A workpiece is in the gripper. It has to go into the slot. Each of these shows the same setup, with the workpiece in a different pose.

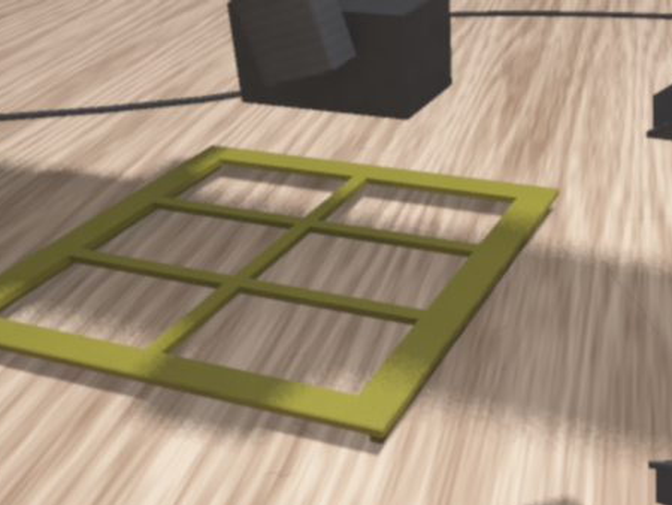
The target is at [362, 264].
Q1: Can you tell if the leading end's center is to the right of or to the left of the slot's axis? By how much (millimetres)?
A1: 0 mm

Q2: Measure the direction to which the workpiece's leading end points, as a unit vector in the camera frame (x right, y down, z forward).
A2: [0.03, 0.84, 0.55]

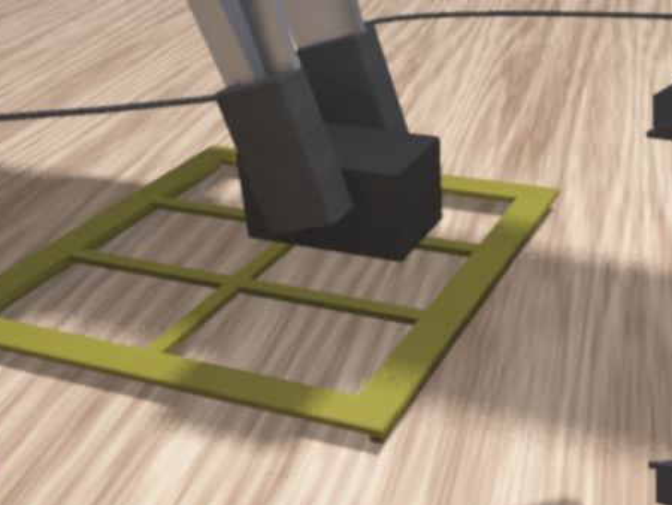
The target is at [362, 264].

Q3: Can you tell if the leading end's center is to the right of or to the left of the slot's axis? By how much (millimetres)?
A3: 3 mm left

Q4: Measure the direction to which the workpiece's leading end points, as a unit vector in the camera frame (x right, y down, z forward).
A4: [0.03, 0.84, 0.54]

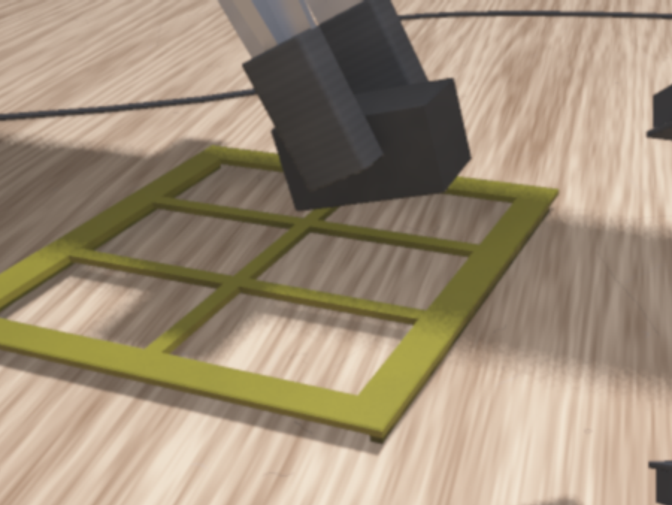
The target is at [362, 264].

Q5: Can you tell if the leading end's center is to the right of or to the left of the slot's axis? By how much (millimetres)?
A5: 8 mm right

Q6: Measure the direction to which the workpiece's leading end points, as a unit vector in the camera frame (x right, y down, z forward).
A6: [0.23, 0.86, 0.45]
